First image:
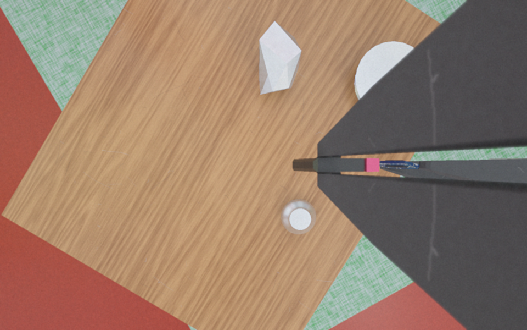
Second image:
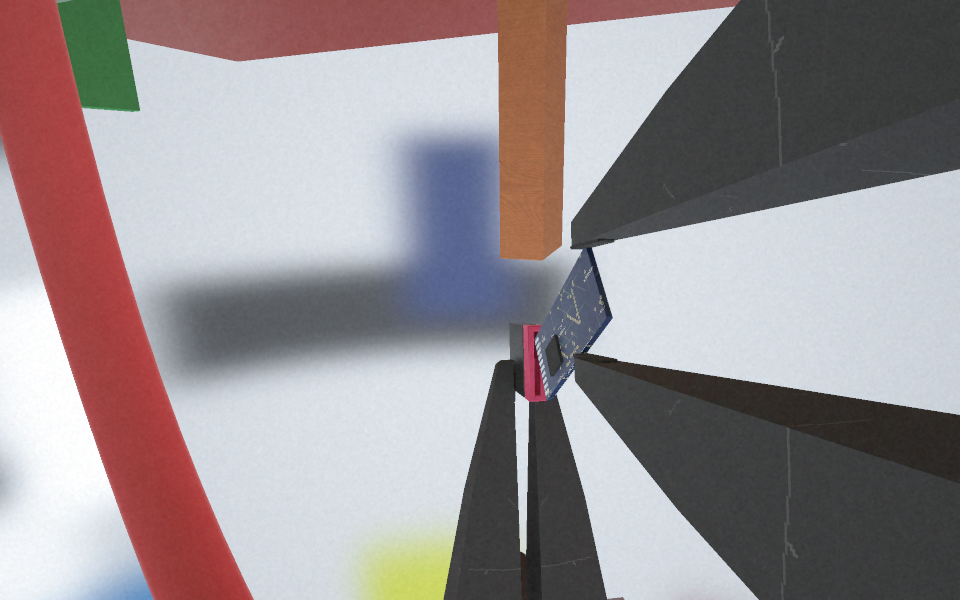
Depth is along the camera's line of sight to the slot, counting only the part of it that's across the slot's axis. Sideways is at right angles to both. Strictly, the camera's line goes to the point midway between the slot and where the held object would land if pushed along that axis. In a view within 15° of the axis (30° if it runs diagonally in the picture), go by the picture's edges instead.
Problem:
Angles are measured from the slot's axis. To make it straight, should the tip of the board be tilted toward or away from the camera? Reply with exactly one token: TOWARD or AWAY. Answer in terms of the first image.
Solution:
AWAY

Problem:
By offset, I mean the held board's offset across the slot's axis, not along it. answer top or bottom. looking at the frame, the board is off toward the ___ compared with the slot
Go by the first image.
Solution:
top

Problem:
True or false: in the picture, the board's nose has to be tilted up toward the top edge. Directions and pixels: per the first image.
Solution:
False
